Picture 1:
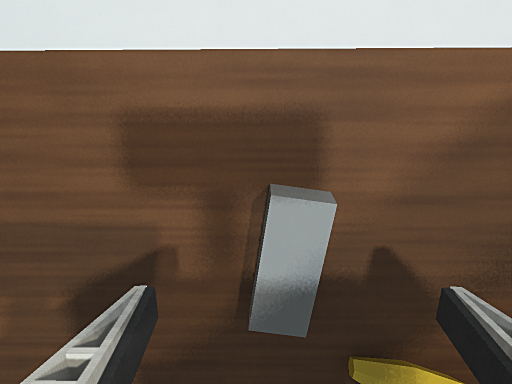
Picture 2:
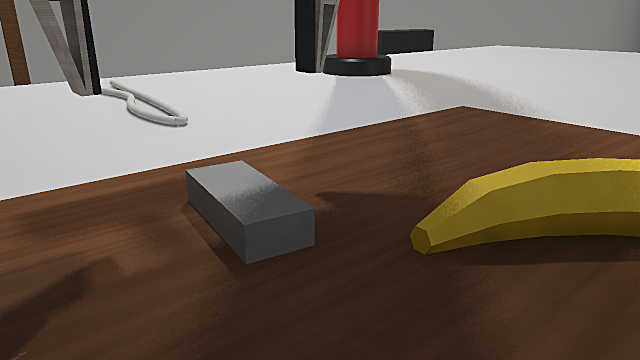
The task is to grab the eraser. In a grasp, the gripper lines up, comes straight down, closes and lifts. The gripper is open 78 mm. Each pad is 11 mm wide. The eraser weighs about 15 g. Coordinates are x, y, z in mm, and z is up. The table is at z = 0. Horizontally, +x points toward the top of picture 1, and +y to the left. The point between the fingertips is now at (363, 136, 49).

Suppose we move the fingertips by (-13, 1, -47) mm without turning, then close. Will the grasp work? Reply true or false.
true

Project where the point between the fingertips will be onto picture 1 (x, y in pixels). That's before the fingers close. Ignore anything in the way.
(283, 257)

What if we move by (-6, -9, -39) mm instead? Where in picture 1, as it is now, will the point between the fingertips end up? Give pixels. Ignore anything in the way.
(309, 251)

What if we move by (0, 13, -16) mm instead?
(253, 270)

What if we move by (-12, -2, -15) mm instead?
(298, 303)
